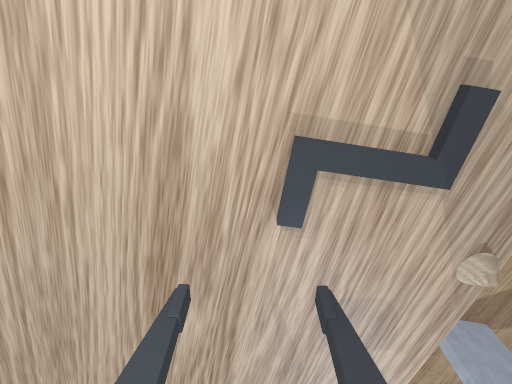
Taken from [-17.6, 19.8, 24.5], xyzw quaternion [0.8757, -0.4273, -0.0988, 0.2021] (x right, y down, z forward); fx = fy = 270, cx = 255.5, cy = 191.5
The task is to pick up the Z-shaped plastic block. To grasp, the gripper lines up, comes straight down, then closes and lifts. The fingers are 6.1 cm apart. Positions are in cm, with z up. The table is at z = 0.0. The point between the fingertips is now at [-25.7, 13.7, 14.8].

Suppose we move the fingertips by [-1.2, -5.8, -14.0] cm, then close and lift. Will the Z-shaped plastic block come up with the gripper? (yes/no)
yes
